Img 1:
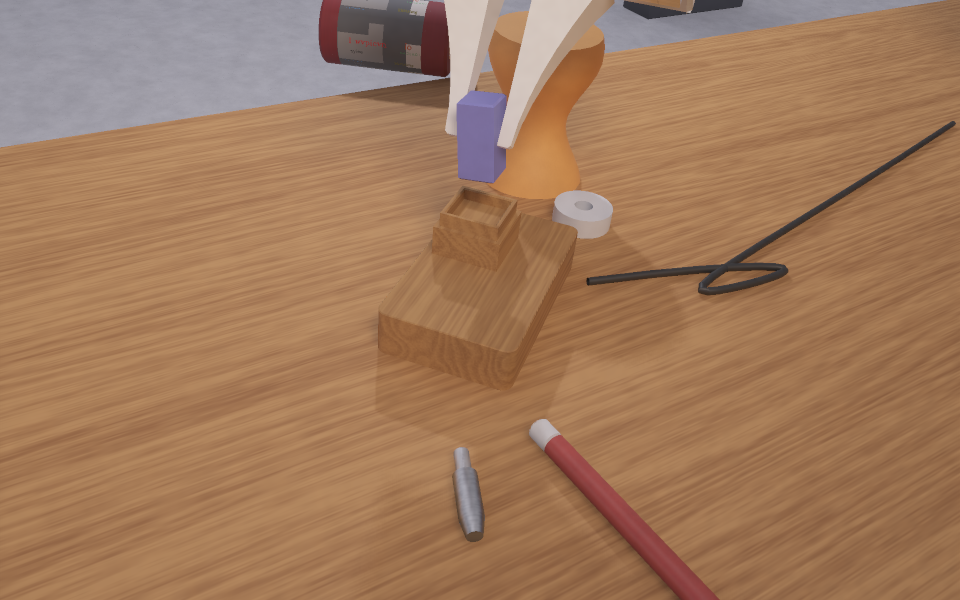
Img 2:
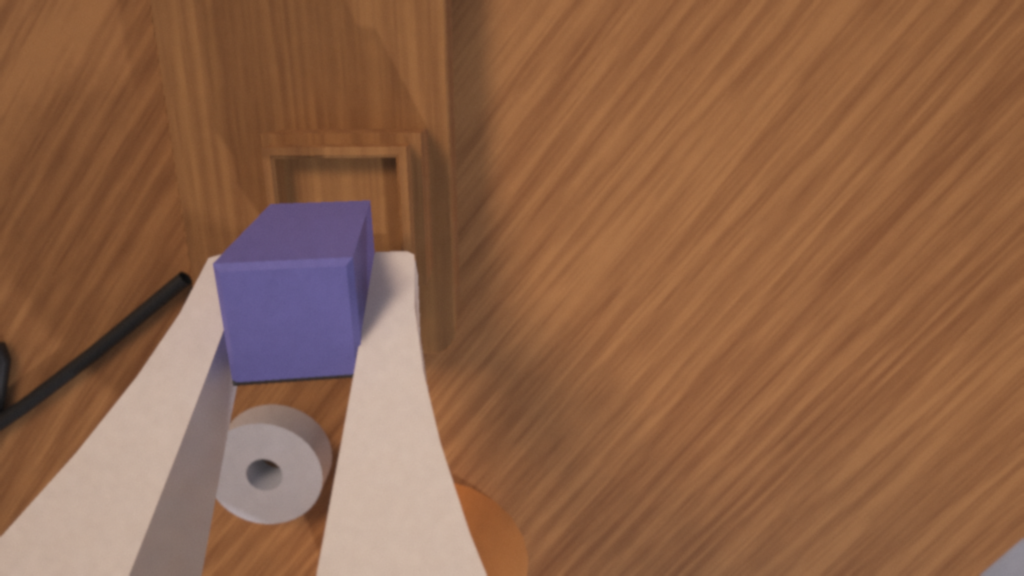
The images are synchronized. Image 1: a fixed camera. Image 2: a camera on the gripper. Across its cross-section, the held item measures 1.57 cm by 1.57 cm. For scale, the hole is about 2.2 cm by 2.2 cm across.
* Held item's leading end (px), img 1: [482, 174]
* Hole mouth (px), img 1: [479, 206]
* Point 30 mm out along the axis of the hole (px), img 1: [485, 143]
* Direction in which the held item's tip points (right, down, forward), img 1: [0.01, 0.84, 0.54]
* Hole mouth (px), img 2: [339, 218]
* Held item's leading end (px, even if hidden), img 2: [326, 247]
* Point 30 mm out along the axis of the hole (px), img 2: [291, 259]
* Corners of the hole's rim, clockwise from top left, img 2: [273, 158], [395, 157], [402, 274], [286, 275]
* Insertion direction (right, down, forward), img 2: [-0.02, -0.29, 0.96]
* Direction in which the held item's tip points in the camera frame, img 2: [-0.14, -0.33, 0.94]
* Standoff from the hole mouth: 14.1 mm
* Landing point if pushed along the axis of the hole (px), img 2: [345, 229]
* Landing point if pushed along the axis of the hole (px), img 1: [479, 203]

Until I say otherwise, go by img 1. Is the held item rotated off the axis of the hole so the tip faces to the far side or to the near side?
Near side

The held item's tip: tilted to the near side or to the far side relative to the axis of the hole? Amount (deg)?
Near side, 4°

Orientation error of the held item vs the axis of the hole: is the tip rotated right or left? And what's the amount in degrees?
Right, 6°

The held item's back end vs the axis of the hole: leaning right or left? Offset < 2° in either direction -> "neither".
Left

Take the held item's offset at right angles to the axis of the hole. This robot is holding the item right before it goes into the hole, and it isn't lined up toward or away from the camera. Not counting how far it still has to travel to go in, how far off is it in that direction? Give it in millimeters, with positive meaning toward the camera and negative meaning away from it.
-2.3 mm

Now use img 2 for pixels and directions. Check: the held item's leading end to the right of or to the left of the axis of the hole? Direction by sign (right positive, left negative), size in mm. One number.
0.9

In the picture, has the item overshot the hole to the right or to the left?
It has overshot to the right.
